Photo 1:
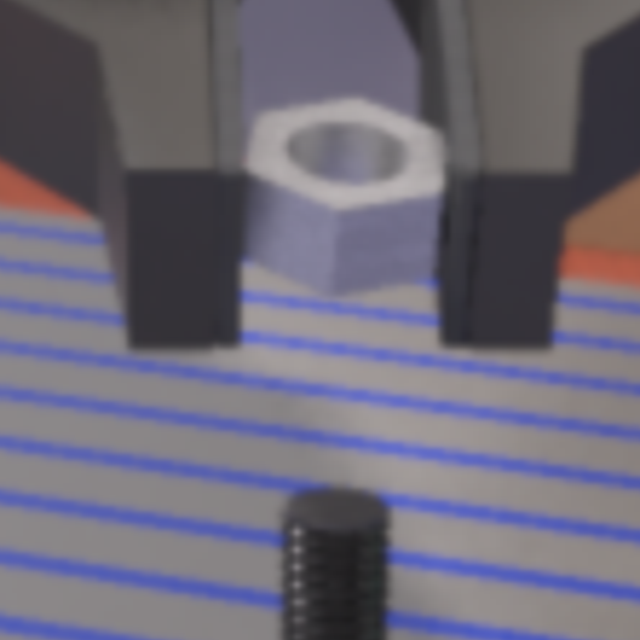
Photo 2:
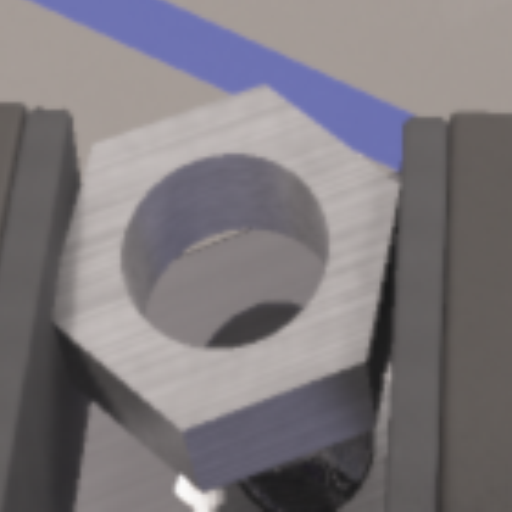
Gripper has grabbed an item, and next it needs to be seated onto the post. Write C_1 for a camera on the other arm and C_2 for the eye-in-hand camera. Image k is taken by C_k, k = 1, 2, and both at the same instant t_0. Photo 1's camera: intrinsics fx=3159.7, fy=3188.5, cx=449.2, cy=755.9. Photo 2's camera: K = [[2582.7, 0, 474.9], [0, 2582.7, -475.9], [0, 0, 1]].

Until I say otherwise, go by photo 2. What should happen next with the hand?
Swing the item's back end 2° right and 15° toward the bottom of the picture, pivoting on its leading end. Then slide it straight on.
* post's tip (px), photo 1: [336, 504]
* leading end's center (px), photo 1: [340, 242]
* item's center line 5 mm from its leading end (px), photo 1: [346, 176]
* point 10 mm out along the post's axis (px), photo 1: [338, 366]
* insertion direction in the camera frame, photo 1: [-0.03, 0.91, 0.42]
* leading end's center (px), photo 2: [242, 322]
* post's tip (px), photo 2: [273, 384]
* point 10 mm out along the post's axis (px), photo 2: [258, 353]
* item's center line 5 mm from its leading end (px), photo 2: [229, 269]
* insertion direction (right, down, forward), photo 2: [0.00, 0.44, 0.90]
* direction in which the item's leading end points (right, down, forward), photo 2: [0.03, 0.66, 0.75]
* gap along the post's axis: 18.6 mm
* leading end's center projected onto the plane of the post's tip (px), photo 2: [273, 383]
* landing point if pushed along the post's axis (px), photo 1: [336, 504]
